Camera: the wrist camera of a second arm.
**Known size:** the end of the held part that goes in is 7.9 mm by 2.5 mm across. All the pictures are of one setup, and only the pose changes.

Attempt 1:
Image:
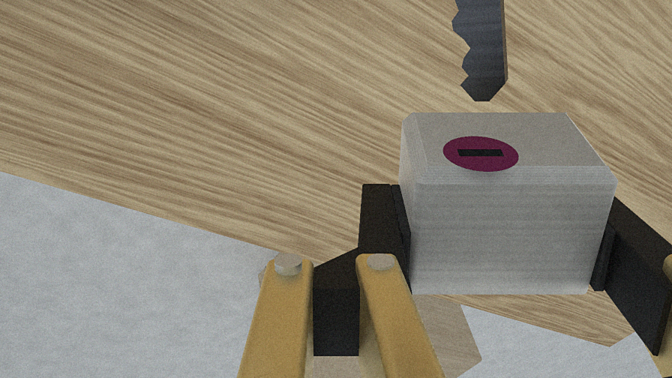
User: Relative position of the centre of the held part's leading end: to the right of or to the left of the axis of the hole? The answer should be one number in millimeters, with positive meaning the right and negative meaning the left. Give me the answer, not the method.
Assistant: -1

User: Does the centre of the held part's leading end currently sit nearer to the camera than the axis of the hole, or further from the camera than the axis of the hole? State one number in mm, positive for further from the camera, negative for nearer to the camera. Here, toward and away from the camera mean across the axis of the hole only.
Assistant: -6

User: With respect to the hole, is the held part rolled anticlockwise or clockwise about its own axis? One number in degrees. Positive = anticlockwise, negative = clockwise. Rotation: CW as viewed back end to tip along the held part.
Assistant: -25
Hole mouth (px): (480, 153)
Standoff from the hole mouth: 13 mm

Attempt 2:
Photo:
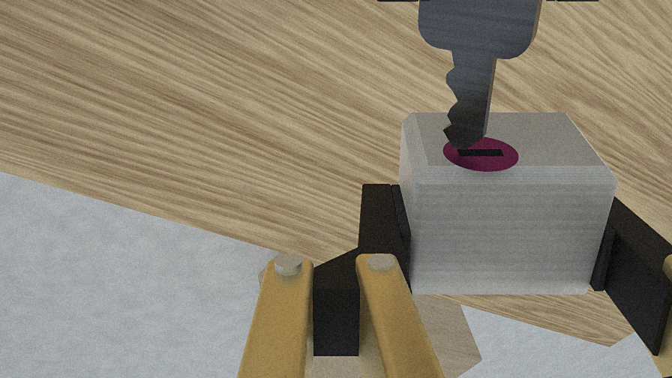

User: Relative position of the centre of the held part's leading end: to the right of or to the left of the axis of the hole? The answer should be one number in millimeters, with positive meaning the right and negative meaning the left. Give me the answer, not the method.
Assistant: -4

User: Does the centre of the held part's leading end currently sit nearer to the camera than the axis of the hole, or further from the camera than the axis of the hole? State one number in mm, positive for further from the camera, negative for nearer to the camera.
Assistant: -1

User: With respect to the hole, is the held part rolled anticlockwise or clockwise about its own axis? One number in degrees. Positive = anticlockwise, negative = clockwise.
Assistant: -28
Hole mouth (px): (480, 153)
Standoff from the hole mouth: 2 mm

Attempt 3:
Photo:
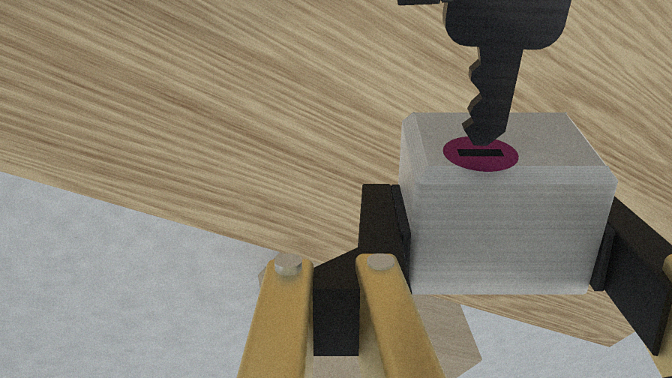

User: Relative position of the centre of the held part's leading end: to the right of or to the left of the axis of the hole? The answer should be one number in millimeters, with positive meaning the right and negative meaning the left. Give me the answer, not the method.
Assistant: -1

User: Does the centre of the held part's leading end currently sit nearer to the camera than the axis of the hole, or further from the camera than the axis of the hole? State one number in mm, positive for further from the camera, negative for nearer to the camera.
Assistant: -2

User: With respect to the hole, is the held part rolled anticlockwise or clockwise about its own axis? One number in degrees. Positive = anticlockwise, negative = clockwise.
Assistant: -1
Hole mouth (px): (480, 153)
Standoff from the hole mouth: 3 mm

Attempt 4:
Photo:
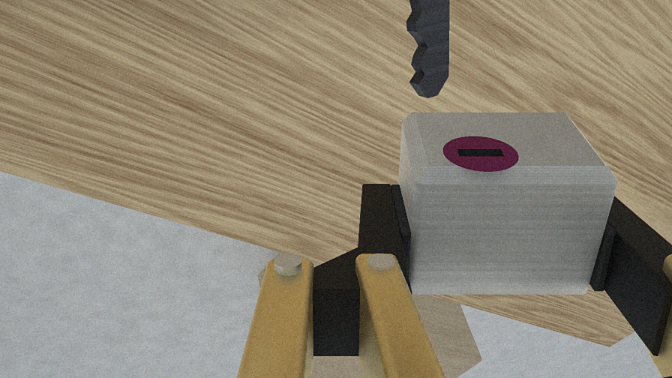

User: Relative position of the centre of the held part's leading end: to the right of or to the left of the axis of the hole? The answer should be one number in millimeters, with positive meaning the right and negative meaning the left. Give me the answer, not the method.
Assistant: -11

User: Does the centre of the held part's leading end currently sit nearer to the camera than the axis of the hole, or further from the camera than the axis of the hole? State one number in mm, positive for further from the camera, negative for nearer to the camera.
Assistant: 1

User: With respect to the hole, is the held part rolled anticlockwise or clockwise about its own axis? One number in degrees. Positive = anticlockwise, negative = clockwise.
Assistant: 36
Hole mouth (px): (480, 153)
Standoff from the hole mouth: 10 mm

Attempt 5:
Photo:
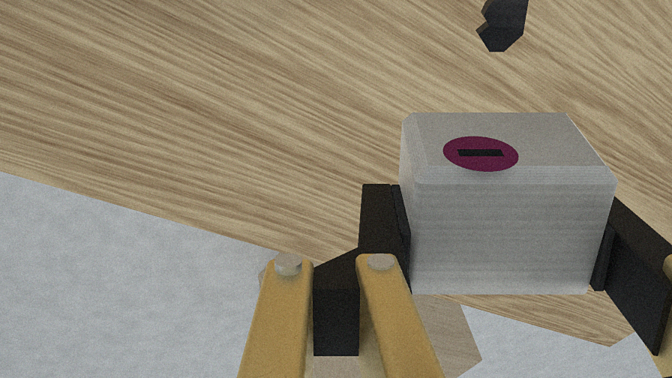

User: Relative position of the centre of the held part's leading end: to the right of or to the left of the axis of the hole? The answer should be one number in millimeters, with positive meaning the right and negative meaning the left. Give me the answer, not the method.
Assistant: 0

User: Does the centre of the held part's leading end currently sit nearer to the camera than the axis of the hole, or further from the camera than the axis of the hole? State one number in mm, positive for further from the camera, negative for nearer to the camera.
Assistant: 0

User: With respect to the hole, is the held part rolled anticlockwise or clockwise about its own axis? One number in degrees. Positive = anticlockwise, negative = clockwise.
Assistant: 0
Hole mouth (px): (480, 153)
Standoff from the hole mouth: 20 mm

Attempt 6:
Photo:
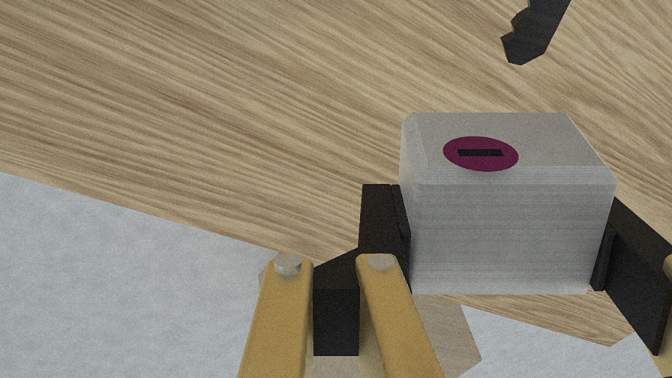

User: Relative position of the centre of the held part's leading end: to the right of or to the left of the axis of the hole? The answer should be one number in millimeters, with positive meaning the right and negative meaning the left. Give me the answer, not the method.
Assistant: 3

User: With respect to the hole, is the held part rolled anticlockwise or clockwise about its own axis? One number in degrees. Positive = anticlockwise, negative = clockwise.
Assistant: 0
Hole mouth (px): (480, 153)
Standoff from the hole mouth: 18 mm

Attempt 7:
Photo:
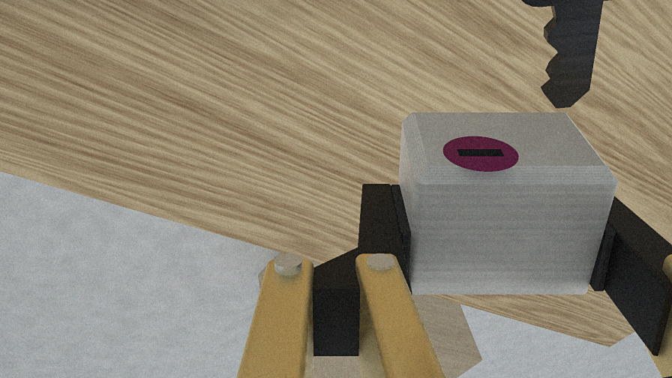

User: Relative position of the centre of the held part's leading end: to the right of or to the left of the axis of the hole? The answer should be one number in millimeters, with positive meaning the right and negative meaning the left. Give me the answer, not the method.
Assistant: 12

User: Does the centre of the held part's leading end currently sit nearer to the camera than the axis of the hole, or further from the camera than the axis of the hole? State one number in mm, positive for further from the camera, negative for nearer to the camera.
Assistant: 0

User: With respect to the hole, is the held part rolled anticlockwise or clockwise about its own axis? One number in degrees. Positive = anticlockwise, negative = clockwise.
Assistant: -1
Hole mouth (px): (480, 153)
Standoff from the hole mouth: 12 mm

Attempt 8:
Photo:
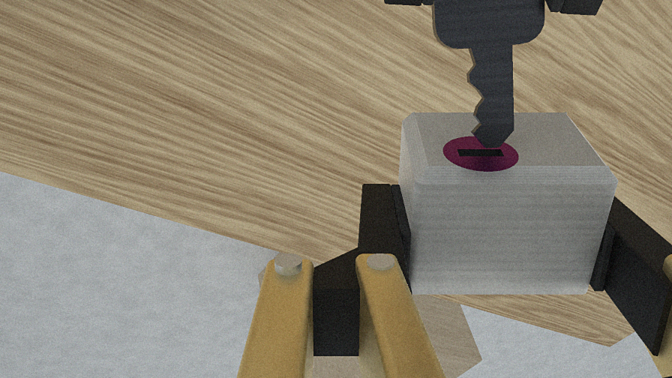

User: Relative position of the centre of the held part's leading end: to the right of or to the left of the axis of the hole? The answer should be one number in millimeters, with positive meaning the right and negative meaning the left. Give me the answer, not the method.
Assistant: 2

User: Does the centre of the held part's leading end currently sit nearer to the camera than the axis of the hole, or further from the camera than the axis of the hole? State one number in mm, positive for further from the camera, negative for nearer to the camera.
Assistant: 1

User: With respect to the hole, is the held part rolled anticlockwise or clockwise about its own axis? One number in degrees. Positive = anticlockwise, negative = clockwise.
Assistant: 0
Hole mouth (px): (480, 153)
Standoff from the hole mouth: 1 mm
